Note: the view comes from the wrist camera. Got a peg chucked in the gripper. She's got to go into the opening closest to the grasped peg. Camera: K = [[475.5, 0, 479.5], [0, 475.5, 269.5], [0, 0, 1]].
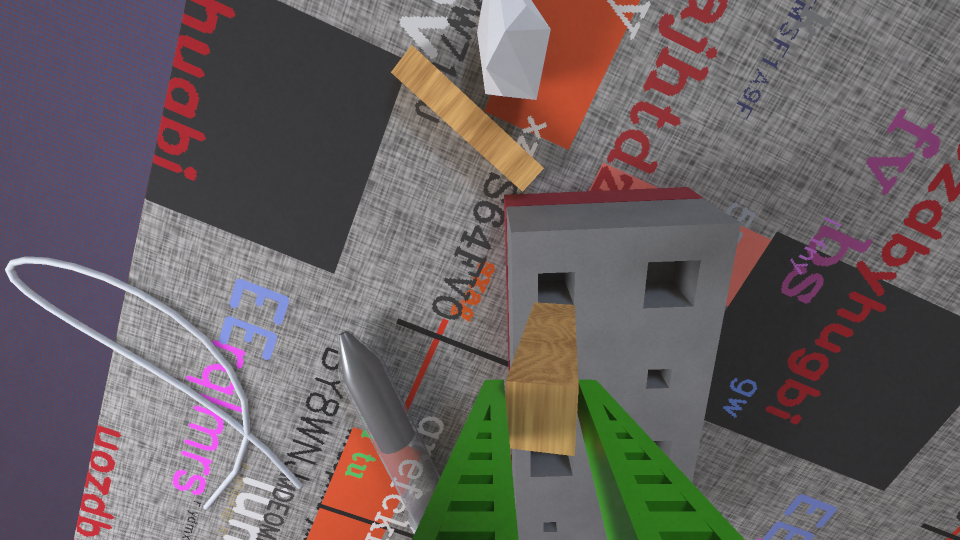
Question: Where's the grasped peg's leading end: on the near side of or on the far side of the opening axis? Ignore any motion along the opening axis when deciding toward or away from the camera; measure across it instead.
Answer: near side

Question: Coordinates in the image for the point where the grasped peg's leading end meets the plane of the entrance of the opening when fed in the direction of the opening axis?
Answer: (543, 288)

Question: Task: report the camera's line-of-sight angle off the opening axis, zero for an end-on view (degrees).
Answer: 28°

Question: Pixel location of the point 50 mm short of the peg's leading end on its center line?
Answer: (547, 367)

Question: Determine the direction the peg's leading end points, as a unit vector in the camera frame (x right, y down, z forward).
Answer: [0.18, -0.14, 0.97]

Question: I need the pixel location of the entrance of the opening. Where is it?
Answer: (556, 289)

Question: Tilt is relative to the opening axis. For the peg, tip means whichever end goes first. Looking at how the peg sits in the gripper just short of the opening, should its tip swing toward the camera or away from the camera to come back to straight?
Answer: Its tip should swing 18° toward the camera.

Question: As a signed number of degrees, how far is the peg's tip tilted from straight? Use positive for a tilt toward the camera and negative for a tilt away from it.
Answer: -18°

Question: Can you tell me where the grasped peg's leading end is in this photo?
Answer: (553, 323)

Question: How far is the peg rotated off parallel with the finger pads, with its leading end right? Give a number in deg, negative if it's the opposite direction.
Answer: 11

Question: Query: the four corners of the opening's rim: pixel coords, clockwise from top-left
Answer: (538, 273), (575, 271), (573, 304), (537, 306)

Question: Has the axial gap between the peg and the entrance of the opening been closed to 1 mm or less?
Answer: no

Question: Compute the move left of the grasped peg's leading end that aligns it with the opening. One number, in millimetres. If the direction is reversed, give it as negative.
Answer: -5

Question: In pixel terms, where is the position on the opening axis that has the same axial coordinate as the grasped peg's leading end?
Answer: (568, 324)

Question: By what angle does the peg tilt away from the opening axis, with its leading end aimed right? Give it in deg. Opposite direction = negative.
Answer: 5

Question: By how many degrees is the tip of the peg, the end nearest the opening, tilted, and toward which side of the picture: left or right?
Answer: 5° to the right
